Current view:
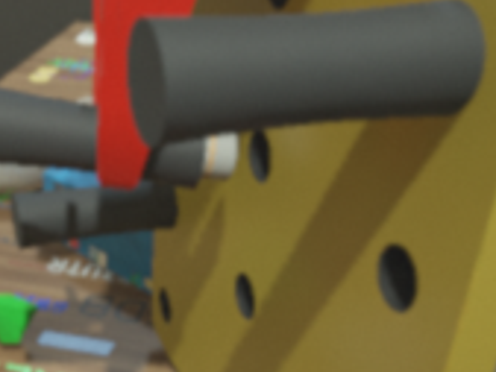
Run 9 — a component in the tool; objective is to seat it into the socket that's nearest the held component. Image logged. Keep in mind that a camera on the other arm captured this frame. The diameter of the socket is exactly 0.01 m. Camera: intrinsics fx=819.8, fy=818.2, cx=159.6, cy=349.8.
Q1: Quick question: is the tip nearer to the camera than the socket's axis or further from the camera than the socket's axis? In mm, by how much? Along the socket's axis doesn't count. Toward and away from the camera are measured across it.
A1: further, 2.8 mm
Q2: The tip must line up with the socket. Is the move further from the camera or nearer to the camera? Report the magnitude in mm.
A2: nearer, 2.8 mm
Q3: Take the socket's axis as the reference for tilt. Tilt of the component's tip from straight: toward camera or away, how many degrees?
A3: Toward, 9°
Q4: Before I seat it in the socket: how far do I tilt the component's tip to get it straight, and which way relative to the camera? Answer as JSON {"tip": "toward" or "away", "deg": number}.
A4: {"tip": "away", "deg": 9}
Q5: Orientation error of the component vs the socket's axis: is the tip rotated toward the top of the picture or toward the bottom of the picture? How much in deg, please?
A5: down, 13 deg
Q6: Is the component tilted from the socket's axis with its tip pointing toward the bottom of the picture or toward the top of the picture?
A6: down
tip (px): (230, 157)
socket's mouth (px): (259, 155)
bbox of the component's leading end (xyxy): [224, 134, 236, 180]
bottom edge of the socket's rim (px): (262, 181)
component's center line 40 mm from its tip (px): (21, 129)
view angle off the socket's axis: 65 deg
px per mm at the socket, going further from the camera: 2.2
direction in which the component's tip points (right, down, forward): [0.98, 0.09, 0.18]
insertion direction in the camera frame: [0.94, -0.17, 0.29]
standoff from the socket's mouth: 5.0 mm
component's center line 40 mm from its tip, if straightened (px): (25, 180)
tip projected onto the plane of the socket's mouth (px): (253, 154)
